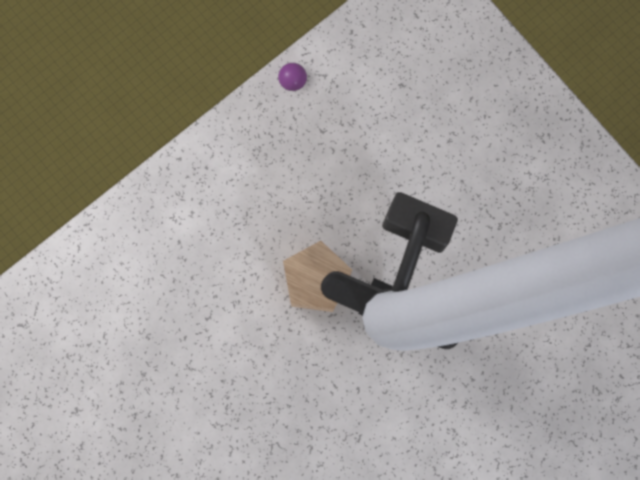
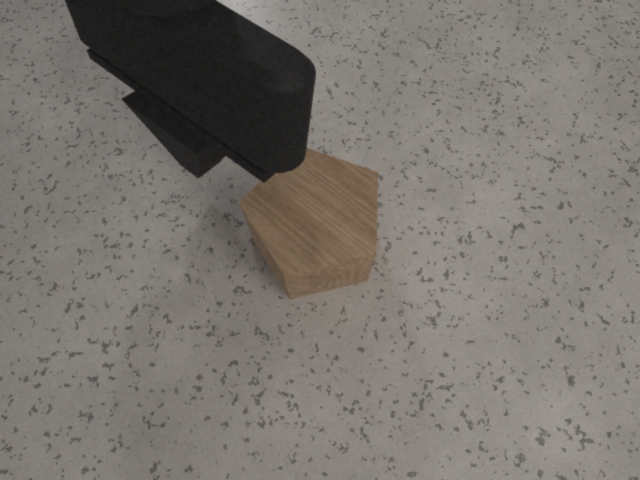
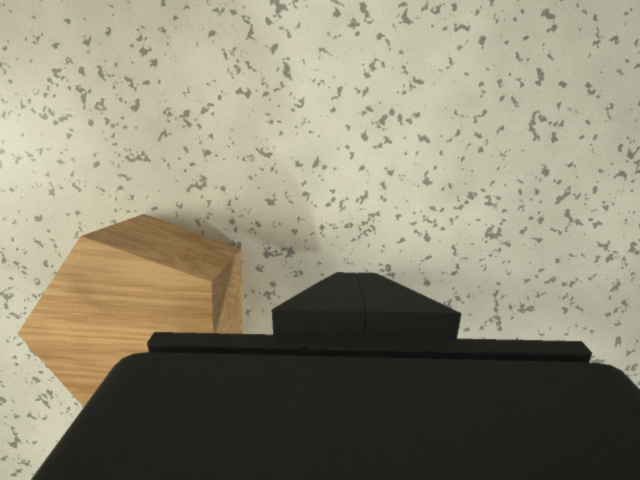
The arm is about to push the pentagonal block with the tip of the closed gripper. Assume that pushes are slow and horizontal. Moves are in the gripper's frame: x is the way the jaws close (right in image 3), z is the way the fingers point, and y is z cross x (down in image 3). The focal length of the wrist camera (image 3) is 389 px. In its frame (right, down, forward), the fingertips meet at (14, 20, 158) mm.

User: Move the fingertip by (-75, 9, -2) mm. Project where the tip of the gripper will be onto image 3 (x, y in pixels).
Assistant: (173, 306)

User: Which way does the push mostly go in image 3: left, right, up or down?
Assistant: left

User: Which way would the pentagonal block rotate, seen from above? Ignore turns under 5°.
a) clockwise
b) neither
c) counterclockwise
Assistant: b

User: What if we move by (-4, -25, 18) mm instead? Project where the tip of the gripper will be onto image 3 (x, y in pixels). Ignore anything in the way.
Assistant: (345, 216)

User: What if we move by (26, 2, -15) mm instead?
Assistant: (427, 318)

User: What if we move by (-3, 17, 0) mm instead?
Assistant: (347, 325)

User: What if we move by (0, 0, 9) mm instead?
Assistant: (354, 278)
